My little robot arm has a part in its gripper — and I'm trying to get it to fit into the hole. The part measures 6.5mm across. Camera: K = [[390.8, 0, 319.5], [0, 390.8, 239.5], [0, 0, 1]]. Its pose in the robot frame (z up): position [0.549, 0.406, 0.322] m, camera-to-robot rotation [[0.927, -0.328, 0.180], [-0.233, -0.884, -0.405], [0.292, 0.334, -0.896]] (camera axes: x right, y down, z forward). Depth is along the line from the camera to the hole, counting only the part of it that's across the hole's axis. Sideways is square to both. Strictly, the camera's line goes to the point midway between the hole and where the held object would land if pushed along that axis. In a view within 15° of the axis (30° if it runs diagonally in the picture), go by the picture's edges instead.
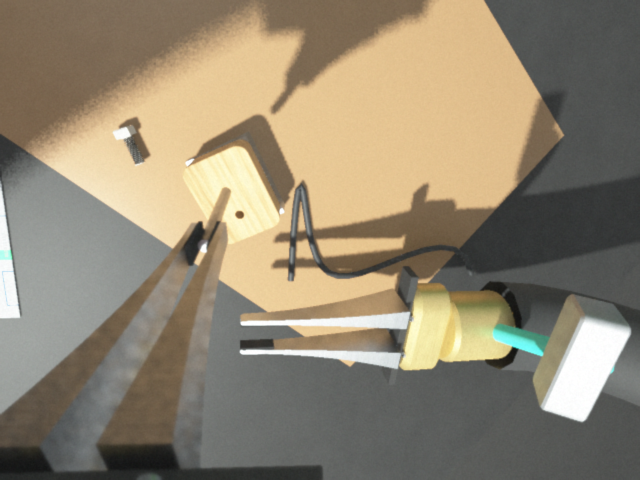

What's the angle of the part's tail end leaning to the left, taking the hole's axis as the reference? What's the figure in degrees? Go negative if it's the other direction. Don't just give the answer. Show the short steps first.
Tip at [226, 192]
50 mm back along its center line: [211, 230]
If it were straight, that would be at [210, 225]
The difference has a component of 1.9 px to the right
At about 2.11 px/mm, that's 1.9 / 2.11 = 0.9 mm
Its tail end leans asin(0.9 / 50) = 1° that way, so its tip points to the left
Answer: -1
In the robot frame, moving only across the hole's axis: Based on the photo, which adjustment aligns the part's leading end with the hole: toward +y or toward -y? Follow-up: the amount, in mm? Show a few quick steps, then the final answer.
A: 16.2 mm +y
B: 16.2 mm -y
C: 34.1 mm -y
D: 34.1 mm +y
Move to the right ≈ 13.6 mm, along [0.78, -0.61, 0.17]
Move further from the camera ≈ 32.7 mm, along [-0.58, -0.79, -0.18]
y: 13.6 × -0.61 + 32.7 × -0.79 = -34.1 mm
Answer: C
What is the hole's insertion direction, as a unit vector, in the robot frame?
[0.24, 0.04, -0.97]
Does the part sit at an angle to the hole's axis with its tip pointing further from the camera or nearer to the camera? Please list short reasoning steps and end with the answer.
Tip at [226, 192]
50 mm back along its center line: [211, 230]
If it were straight, that would be at [210, 225]
The difference has a component of 4.4 px further from the camera
At about 1.82 px/mm, that's 4.4 / 1.82 = 2.4 mm
Its tail end leans asin(2.4 / 50) = 3° that way, so its tip points nearer to the camera
Answer: nearer
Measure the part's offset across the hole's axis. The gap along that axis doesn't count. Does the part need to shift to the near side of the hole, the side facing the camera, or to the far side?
far
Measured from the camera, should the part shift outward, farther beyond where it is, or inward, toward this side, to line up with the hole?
Outward
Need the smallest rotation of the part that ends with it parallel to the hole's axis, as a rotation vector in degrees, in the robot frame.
[-3, 1, -1]
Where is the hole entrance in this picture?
[239, 214]
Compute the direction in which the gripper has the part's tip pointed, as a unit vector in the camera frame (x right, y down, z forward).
[-0.06, -0.48, 0.87]
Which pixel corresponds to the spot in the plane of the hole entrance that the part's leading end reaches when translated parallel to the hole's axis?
[236, 169]
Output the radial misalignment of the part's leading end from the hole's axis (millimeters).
35.4
